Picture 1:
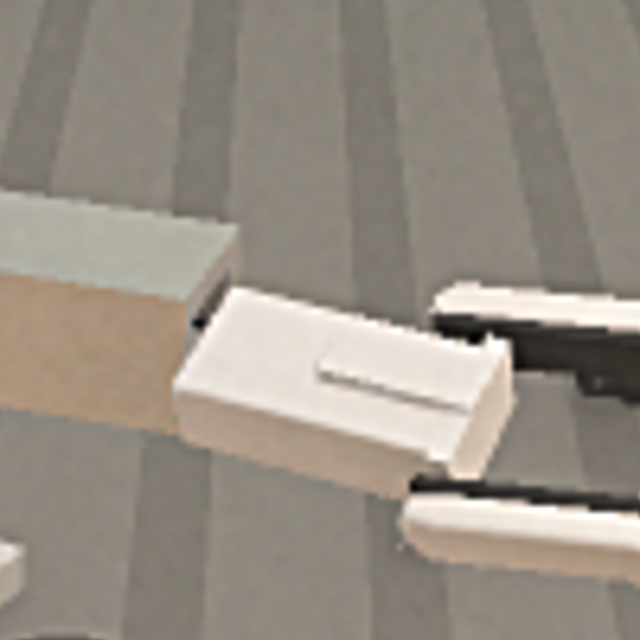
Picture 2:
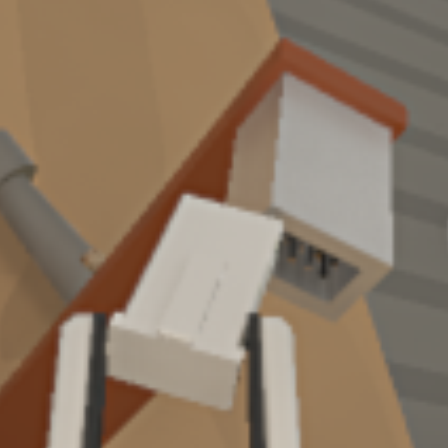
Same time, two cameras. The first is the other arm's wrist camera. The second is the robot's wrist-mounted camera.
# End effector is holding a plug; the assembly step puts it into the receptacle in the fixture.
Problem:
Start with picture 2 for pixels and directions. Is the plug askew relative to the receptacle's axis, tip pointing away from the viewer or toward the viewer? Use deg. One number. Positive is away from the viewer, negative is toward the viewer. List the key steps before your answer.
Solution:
Tip at [229, 229]
20 mm back along its center line: [185, 333]
If it were straight, that would be at [212, 346]
The difference has a component of 8.5 px toward the viewer
At about 5.92 px/mm, that's 8.5 / 5.92 = 1.4 mm
Its tail end leans asin(1.4 / 20) = 4° that way, so its tip points away from the viewer
Answer: 4
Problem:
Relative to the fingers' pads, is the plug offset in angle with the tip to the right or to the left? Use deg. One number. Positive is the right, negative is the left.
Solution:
15
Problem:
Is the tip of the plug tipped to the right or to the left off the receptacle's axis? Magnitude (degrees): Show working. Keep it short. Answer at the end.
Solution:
Tip at [229, 229]
20 mm back along its center line: [185, 333]
If it were straight, that would be at [212, 346]
The difference has a component of 28.0 px to the left
At about 8.99 px/mm, that's 28.0 / 8.99 = 3.1 mm
Its tail end leans asin(3.1 / 20) = 9° that way, so its tip points to the right
Answer: 9° right
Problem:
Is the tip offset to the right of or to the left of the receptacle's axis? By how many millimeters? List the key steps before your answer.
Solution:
Tip at [229, 229], receptacle at [304, 266]
Gap along the axis ≈ 3.1 mm
Pushed straight in, it lands at [231, 213]
Its miss has a component of 78.1 px to the left
Scale that way ≈ 7.8 px/mm
Offset = 78.1 / 7.8 = 10.0 mm
Answer: 10.0 mm left
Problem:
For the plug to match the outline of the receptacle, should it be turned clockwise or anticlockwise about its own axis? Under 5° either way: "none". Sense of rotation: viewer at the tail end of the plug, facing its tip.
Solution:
clockwise
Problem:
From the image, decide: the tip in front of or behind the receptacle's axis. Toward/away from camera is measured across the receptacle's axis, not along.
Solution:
in front
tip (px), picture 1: [206, 362]
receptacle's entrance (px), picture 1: [211, 328]
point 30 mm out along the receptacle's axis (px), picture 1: [529, 378]
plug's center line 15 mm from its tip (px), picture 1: [362, 403]
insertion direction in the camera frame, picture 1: [-0.97, -0.12, 0.23]
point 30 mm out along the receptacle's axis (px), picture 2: [291, 447]
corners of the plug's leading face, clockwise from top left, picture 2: [183, 192], [284, 219], [274, 265], [175, 237]
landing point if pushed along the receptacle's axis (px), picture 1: [173, 357]
